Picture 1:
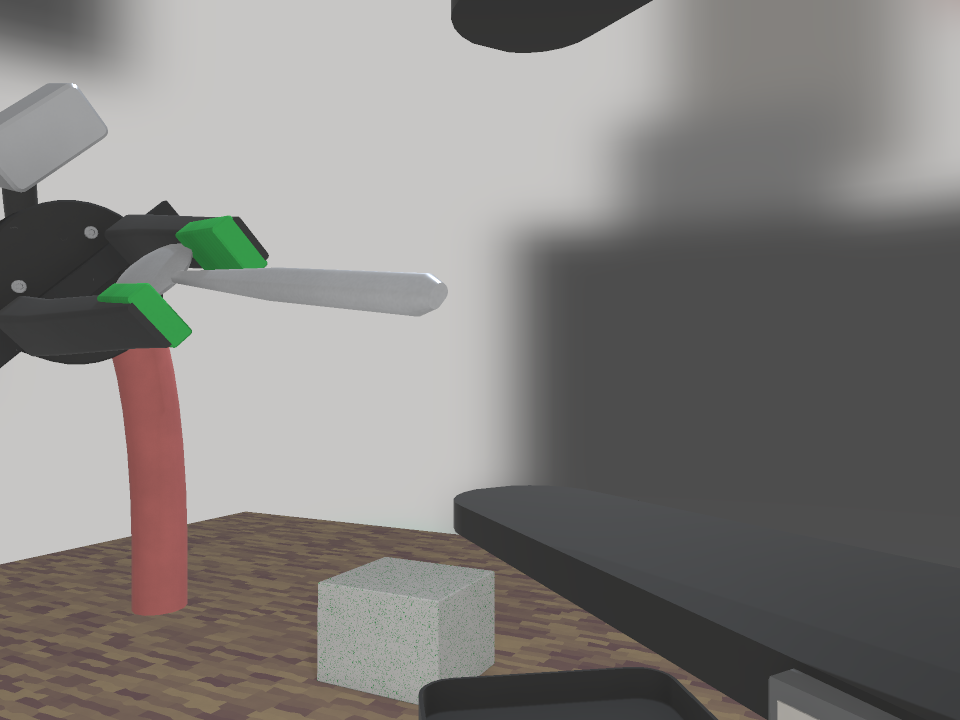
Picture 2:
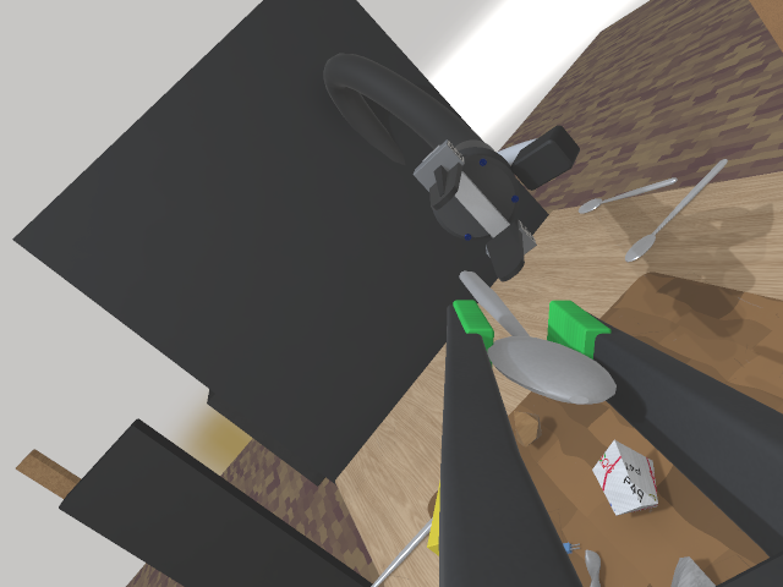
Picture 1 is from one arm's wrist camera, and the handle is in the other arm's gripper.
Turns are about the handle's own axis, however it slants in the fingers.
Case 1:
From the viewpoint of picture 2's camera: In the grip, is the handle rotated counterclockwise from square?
No

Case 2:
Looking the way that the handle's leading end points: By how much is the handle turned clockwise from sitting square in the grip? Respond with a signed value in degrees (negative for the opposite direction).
6

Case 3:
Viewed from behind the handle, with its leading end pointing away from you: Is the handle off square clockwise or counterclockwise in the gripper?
Clockwise
